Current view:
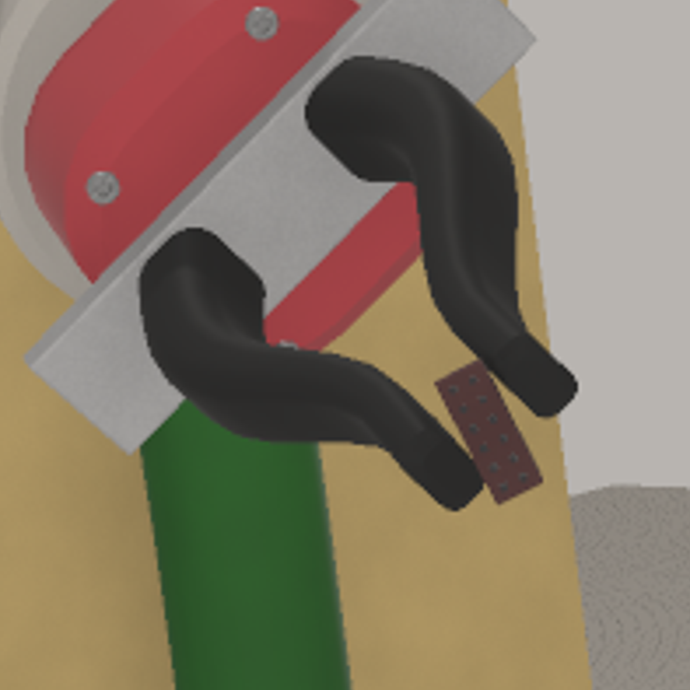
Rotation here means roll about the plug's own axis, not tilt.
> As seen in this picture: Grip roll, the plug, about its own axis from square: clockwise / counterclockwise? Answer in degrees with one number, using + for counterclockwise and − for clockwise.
-18

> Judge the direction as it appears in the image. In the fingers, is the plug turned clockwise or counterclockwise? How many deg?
18° clockwise

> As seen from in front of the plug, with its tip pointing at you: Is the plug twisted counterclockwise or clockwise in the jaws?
Clockwise

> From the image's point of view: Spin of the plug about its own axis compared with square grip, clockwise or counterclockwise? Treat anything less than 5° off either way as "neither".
Clockwise
